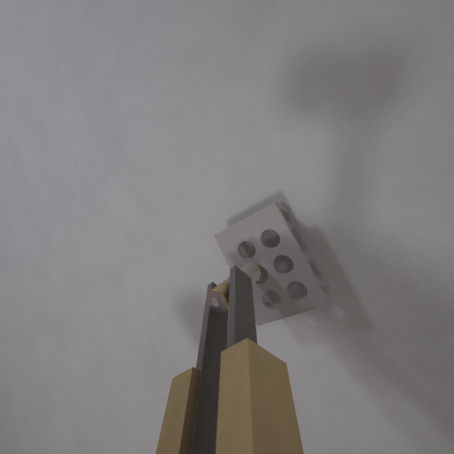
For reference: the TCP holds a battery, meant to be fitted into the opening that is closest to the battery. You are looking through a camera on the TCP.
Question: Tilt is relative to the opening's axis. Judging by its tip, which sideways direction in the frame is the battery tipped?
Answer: Right
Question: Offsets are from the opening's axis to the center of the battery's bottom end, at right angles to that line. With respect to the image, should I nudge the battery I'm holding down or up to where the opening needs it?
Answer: down
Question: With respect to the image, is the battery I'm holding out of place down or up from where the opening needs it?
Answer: up
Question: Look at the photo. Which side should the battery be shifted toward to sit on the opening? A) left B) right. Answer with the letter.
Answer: B
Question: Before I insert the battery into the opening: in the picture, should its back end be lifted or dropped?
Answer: Lifted
